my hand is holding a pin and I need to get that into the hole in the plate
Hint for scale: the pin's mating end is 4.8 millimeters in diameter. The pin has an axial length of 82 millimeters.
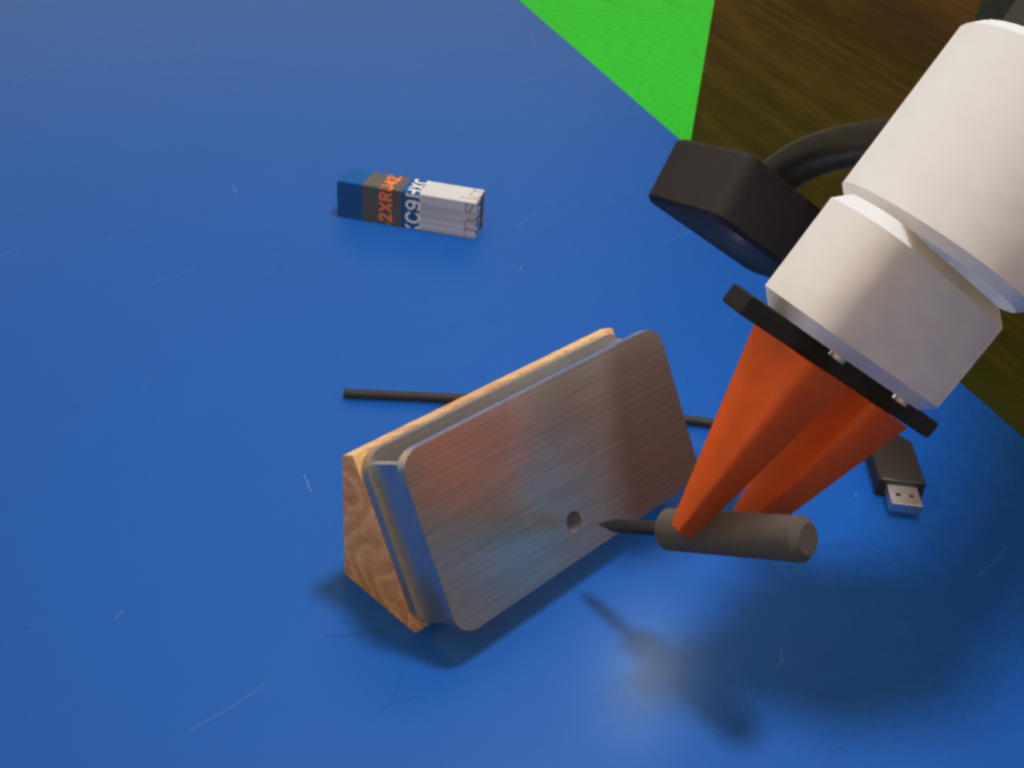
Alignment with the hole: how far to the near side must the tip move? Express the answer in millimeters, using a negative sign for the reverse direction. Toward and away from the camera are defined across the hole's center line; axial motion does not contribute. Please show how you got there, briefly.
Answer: Tip at (599, 524), hole at (573, 521)
Gap along the axis ≈ 10.0 mm
Pushed straight in, it lands at (579, 522)
Its miss has a component of 5.6 px to the far side
Scale that way ≈ 2.08 px/mm
Offset = 5.6 / 2.08 = 2.7 mm
=> +2.7

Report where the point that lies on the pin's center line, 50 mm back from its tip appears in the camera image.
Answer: (717, 532)

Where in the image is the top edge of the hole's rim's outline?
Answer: (574, 510)

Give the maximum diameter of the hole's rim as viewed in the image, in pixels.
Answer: 20 px

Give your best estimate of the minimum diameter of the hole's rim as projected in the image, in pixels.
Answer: 15 px

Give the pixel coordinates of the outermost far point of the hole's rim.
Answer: (581, 521)

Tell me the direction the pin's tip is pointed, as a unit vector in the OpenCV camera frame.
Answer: [-0.66, 0.04, 0.75]
